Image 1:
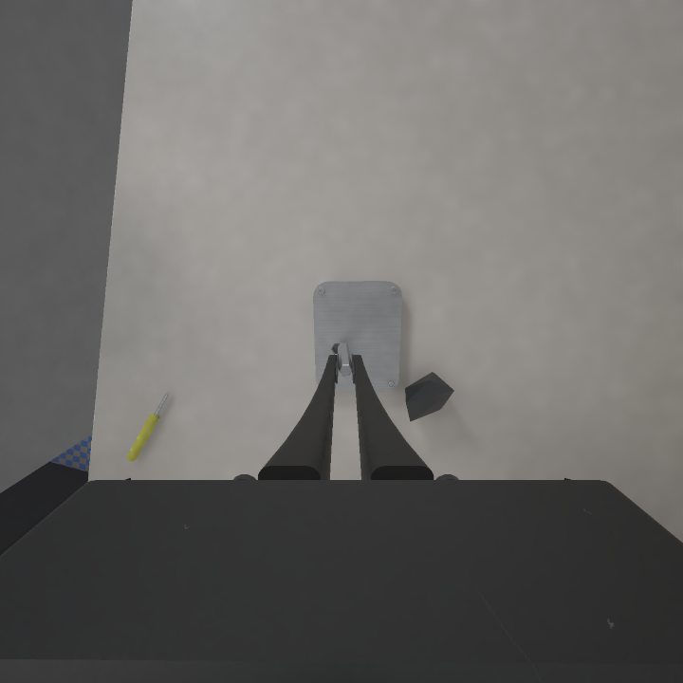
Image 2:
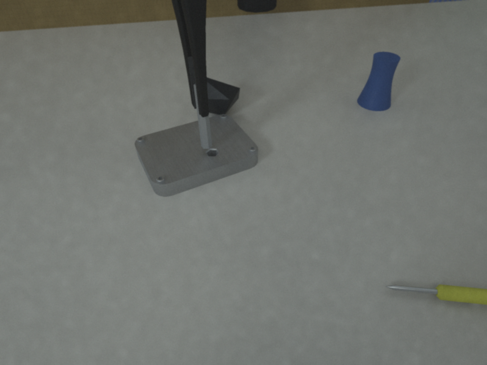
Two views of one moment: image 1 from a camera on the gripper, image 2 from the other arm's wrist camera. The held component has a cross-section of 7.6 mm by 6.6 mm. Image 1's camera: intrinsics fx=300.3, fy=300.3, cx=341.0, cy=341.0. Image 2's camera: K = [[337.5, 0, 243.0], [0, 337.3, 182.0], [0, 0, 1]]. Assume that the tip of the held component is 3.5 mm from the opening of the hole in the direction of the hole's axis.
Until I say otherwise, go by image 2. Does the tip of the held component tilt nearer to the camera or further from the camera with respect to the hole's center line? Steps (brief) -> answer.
If it were straight, the held component would be seen about 53° from end-on
It's seen about 57° from end-on
Its rear end leans 57 - 53 = 4° further from the camera, so its tip points nearer to the camera
Answer: Nearer

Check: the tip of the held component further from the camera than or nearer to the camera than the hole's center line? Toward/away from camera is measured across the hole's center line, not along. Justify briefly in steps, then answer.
Image 2: tip at [206, 146], hole at [212, 152]
Image 1: tip at [343, 347], hole at [338, 349]
Let g be the gap along the axis, d the offset away from image 2's camera, and s the offset to the right in image 2
s ≈ -3.5 mm
In image 2 it looks 4.4 mm out along the axis: 0.79 g + 0.61 d + 0.01 s = 4.4
In image 1 it looks 3.2 mm across the axis (right is positive): 0.99 d - 0.17 s = 3.2
Solving: g = 3.6 mm, d = 2.6 mm
Answer: Further
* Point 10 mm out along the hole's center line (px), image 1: [337, 353]
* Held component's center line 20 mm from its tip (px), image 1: [344, 356]
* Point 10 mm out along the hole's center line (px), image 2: [211, 140]
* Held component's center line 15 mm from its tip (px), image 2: [204, 127]
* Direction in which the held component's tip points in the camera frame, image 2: [0.03, 0.77, 0.64]
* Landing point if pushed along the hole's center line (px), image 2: [207, 150]
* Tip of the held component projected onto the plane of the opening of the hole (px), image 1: [343, 345]

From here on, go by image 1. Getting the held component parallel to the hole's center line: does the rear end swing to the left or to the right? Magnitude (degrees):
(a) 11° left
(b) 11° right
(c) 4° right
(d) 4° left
d

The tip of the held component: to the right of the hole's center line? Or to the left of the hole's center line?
Right

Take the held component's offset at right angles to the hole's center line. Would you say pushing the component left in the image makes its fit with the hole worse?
No
